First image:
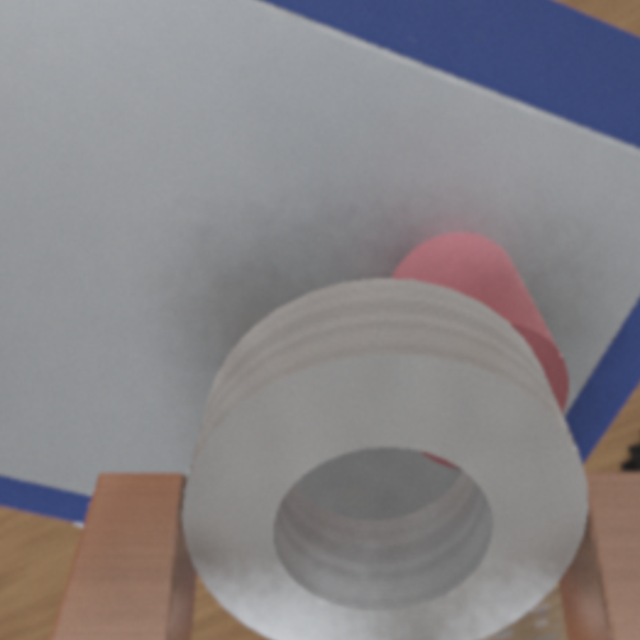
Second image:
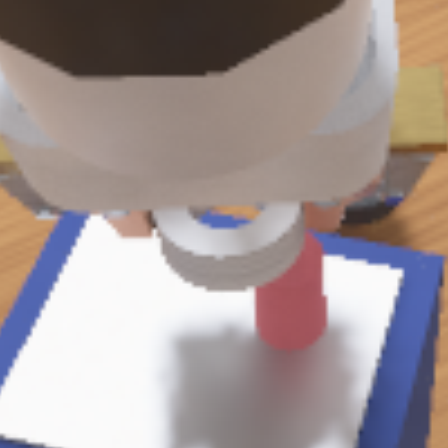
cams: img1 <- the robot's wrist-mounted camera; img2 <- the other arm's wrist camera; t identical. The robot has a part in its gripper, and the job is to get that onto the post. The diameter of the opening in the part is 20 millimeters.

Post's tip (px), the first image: [484, 402]
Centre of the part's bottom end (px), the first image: [375, 448]
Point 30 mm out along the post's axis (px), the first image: [543, 585]
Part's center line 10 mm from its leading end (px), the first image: [380, 509]
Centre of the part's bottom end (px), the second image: [232, 234]
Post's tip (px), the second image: [286, 257]
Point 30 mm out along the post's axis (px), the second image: [281, 177]
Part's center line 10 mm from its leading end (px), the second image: [228, 208]
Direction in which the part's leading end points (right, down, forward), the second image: [0.04, 0.64, 0.77]
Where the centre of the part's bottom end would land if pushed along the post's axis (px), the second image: [235, 258]
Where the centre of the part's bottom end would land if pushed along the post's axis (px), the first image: [371, 400]

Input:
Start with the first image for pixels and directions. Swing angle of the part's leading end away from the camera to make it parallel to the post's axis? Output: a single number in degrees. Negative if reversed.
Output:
+0.4

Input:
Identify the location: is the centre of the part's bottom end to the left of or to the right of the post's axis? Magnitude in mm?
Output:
12.6 mm left

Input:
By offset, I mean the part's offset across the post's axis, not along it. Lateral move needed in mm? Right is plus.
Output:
12.6 mm

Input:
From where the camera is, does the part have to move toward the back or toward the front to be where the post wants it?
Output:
back

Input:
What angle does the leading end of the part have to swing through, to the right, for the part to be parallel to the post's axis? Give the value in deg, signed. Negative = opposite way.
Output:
-1.0

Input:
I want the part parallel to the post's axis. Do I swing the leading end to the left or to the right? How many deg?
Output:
1.0° left

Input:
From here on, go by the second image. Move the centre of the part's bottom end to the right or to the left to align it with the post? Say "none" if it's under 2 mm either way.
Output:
Right

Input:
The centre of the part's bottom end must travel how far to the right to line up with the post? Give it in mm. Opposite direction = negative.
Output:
+13.1
